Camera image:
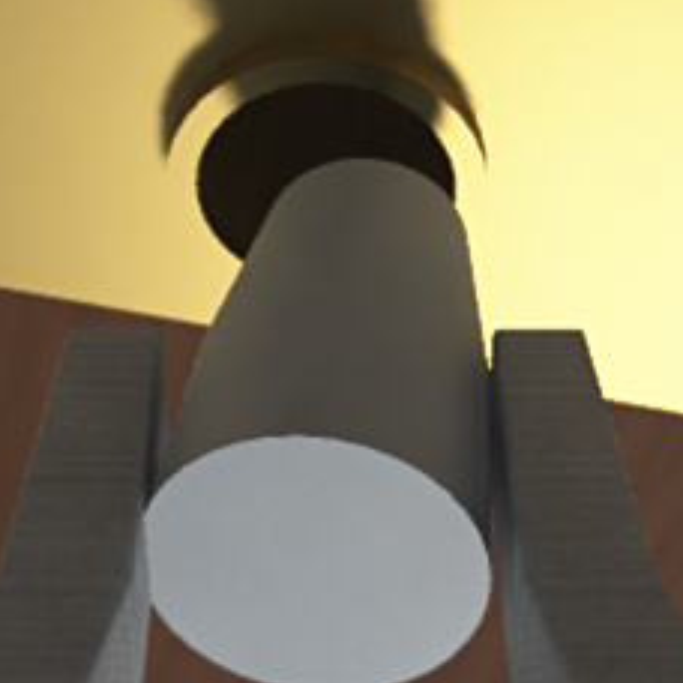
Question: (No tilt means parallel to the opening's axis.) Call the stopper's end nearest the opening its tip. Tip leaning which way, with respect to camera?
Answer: Away from the camera.
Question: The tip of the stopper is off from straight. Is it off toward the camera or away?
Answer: away
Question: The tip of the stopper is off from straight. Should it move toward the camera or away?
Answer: toward
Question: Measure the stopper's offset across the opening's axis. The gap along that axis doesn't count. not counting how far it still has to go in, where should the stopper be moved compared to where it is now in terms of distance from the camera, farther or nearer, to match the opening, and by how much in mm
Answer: farther, 1 mm
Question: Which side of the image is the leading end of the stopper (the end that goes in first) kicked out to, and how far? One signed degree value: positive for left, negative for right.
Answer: -4°
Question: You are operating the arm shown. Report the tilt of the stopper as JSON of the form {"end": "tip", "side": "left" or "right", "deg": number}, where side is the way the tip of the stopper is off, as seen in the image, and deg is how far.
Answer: {"end": "tip", "side": "right", "deg": 4}
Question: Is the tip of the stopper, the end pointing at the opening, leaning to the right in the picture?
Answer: Yes
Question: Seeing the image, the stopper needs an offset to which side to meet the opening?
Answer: The left
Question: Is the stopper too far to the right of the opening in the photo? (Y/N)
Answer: Y
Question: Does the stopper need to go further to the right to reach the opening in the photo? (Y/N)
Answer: N
